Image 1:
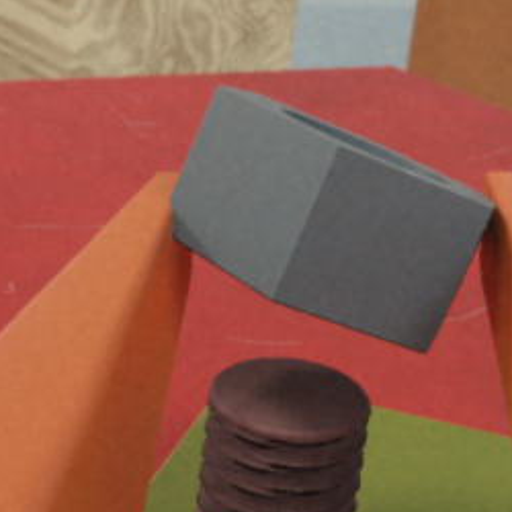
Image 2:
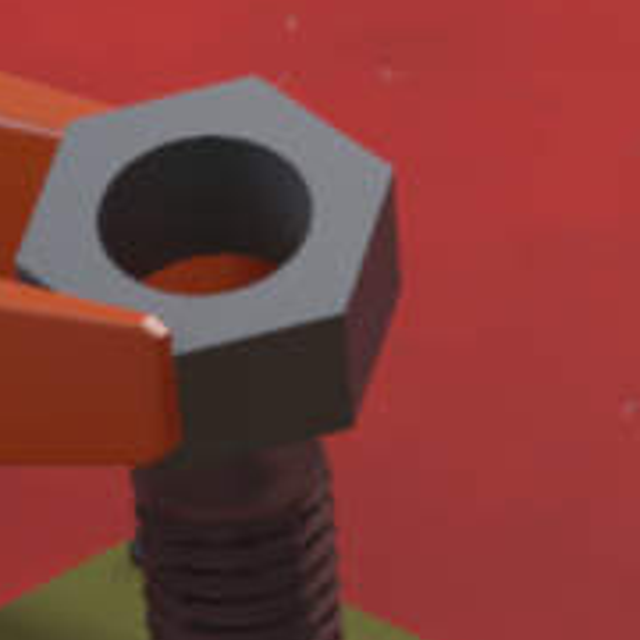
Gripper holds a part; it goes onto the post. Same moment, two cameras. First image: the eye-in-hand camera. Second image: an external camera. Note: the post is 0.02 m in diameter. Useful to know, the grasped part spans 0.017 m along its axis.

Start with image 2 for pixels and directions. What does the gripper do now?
Swing the part's upper end 20° farther from the camera, pivoting on its leading end. Then guide it straight on.
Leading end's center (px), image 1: [305, 282]
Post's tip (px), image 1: [290, 391]
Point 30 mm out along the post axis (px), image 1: [322, 148]
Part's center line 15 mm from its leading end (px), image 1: [358, 162]
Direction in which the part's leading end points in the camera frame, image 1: [-0.40, 0.91, 0.12]
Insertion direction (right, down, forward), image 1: [-0.13, 0.93, 0.33]
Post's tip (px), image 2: [229, 460]
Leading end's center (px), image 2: [217, 334]
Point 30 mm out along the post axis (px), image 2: [204, 187]
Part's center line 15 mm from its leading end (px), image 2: [206, 229]
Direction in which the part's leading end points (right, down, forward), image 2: [0.12, 0.62, 0.78]
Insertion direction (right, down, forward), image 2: [0.11, 0.85, 0.52]
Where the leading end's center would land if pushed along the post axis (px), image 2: [229, 460]
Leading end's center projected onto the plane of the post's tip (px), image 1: [290, 392]
